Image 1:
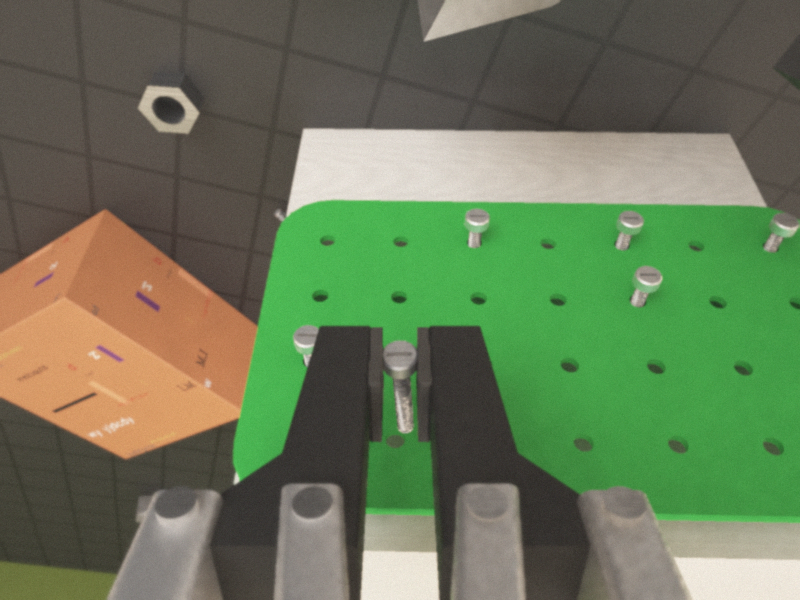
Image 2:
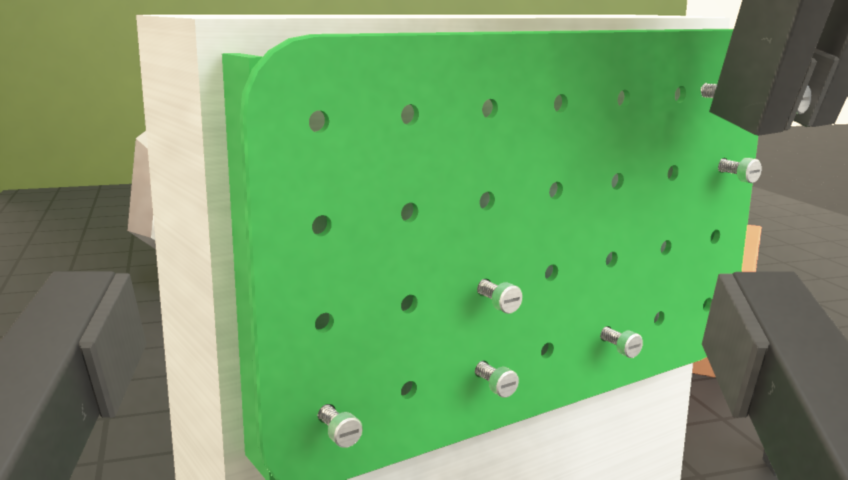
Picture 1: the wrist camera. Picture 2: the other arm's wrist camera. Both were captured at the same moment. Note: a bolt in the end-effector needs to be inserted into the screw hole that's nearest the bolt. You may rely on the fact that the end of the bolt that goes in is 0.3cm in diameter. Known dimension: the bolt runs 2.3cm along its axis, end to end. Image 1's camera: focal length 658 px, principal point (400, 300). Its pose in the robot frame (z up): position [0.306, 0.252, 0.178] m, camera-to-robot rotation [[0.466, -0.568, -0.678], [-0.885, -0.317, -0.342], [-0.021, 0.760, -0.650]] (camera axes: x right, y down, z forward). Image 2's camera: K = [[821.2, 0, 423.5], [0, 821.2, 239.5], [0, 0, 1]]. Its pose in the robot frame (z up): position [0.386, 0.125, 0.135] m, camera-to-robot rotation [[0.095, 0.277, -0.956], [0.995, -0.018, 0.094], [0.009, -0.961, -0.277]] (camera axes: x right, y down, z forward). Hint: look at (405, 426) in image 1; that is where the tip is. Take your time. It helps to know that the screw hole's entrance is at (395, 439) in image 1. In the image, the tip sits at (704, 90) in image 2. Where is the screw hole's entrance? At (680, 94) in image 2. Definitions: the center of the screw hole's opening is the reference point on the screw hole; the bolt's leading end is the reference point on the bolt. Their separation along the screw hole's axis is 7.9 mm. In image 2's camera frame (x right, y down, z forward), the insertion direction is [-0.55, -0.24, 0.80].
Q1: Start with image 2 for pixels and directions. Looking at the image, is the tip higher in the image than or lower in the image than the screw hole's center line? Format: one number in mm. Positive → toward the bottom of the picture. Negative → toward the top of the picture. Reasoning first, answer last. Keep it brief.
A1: Tip at (704, 90), screw hole at (680, 94)
Gap along the axis ≈ 7.9 mm
Pushed straight in, it lands at (675, 87)
Its miss has a component of 6.5 px toward the top of the picture
Scale that way ≈ 4.55 px/mm
Offset = 6.5 / 4.55 = 1.4 mm
Answer: -1.4
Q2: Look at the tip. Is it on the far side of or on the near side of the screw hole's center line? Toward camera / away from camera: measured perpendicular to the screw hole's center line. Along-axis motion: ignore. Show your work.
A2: Image 2: tip at (704, 90), screw hole at (680, 94)
Image 1: tip at (405, 426), screw hole at (395, 439)
Let g be the gap along the axis, d the offset away from image 2's camera, and s the offset downward in image 2
s ≈ -1.4 mm
In image 2 it looks 4.8 mm out along the axis: 0.77 g + 0.63 d = 4.8
In image 1 it looks 1.9 mm across the axis (right is positive): -0.99 d + 0.16 s = 1.9
Solving: g = 8.0 mm, d = -2.1 mm
Answer: near side
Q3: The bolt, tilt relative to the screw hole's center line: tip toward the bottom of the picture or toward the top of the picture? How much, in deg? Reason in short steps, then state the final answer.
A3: Tip at (704, 90)
20 mm back along its center line: (790, 98)
If it were straight, that would be at (787, 99)
The difference has a component of 1.8 px toward the top of the picture
At about 5.22 px/mm, that's 1.8 / 5.22 = 0.3 mm
Its back end leans asin(0.3 / 20) = 1° that way, so its tip points toward the bottom of the picture
Answer: down, 1 degree
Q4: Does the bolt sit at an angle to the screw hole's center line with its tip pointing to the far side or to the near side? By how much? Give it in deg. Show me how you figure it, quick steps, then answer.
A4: If it were straight, the bolt would be seen about 52° from end-on
It's seen about 55° from end-on
Its back end leans 55 - 52 = 3° to the far side, so its tip points to the near side
Answer: near side, 3 degrees
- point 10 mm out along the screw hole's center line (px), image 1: (394, 412)
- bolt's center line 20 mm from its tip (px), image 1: (400, 364)
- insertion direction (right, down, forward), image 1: [0.00, 0.65, 0.76]
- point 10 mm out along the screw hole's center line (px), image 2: (717, 98)
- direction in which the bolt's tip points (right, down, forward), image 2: [-0.59, -0.22, 0.78]
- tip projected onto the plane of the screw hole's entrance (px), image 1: (405, 447)
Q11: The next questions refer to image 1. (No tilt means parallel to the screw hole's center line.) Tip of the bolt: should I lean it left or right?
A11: Left.
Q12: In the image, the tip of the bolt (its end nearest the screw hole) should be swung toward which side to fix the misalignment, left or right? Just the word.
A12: left
